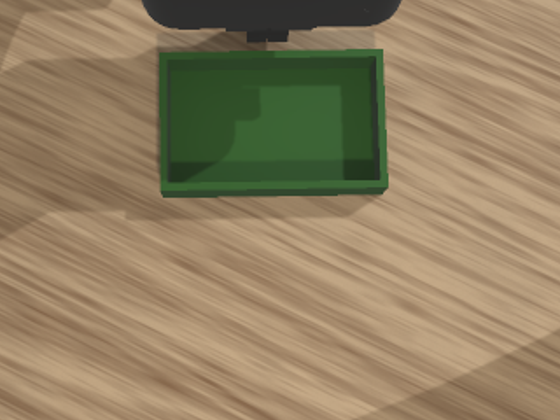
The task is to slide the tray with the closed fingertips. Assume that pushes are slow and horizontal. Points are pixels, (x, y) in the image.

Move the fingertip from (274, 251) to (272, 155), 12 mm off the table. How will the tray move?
It slides along with almost no turn.
